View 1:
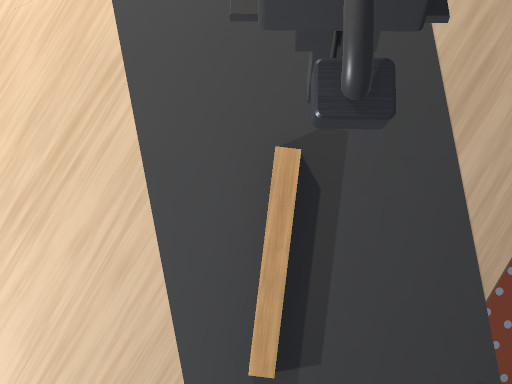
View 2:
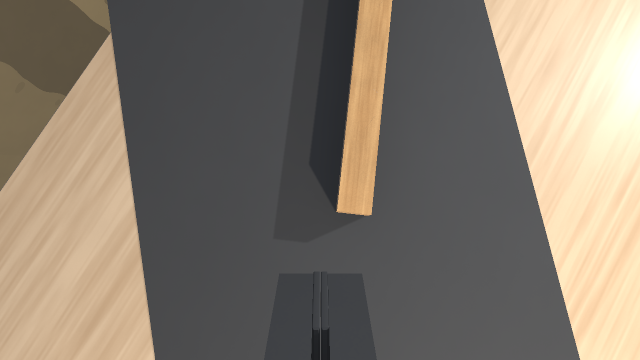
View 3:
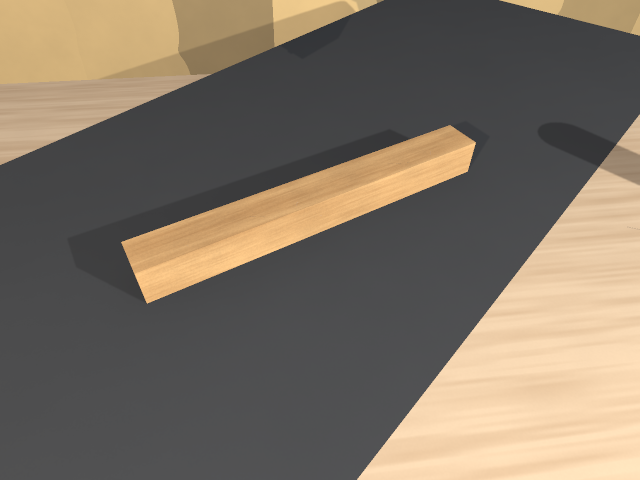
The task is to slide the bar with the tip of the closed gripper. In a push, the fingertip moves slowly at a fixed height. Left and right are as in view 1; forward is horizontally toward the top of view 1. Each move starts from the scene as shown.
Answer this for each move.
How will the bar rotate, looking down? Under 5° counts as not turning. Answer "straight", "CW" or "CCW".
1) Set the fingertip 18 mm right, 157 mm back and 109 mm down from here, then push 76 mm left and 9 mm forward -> CW
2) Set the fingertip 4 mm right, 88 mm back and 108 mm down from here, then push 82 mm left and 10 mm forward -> CCW
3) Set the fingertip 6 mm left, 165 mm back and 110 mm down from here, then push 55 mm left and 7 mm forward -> CW
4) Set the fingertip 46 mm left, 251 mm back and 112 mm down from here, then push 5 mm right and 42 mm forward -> straight
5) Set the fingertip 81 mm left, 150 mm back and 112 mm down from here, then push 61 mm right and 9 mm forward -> CCW
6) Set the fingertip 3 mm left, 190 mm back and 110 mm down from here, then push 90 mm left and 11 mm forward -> CW
